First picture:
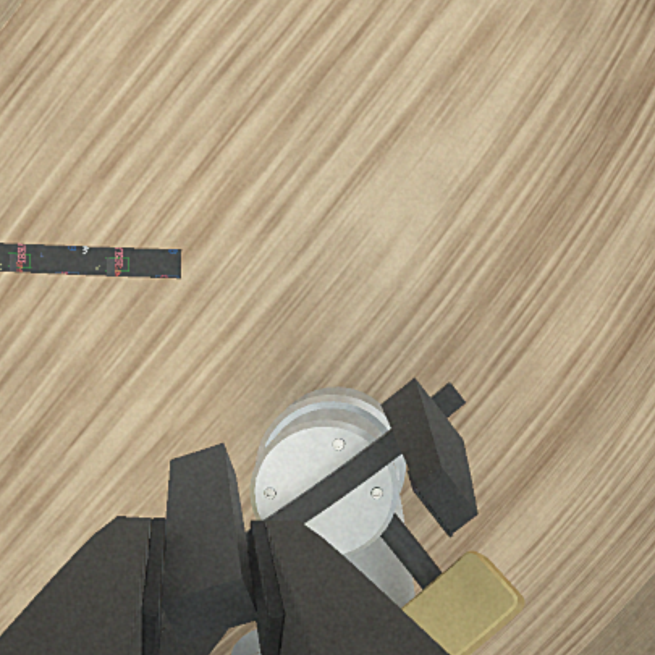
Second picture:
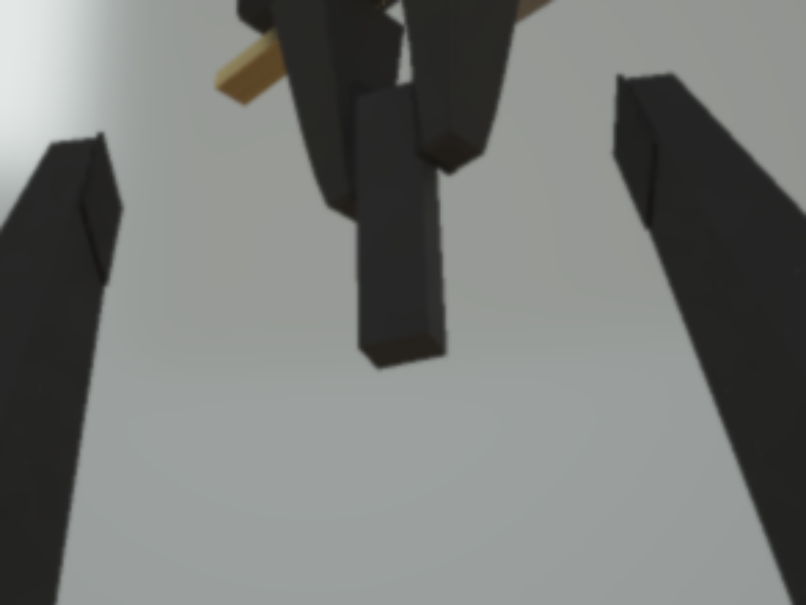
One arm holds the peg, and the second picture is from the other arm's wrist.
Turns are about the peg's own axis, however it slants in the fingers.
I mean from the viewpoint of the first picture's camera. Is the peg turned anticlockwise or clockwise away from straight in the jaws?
Anticlockwise
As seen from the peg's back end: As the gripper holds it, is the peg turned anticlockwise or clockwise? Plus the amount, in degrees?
22° anticlockwise
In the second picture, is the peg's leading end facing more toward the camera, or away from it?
Toward
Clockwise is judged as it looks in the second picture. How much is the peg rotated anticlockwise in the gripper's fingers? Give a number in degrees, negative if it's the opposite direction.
-22
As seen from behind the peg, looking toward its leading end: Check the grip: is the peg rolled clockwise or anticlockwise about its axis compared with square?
Anticlockwise
